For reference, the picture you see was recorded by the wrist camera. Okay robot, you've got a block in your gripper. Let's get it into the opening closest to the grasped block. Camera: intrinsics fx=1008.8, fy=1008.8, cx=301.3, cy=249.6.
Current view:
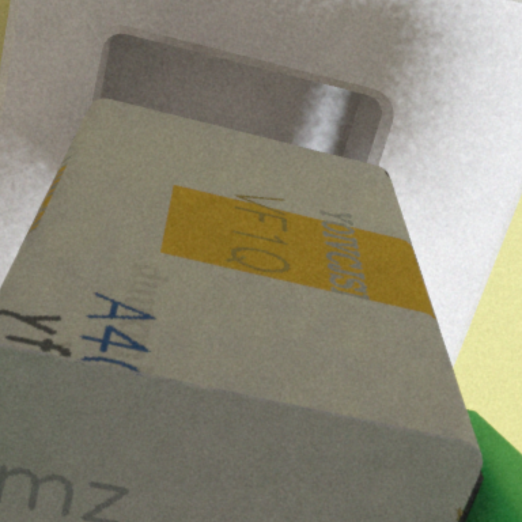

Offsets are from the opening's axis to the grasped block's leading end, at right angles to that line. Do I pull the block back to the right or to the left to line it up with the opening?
right
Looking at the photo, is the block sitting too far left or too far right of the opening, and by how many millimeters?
Too far left, 0.9 mm
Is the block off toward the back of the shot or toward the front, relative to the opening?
Toward the back
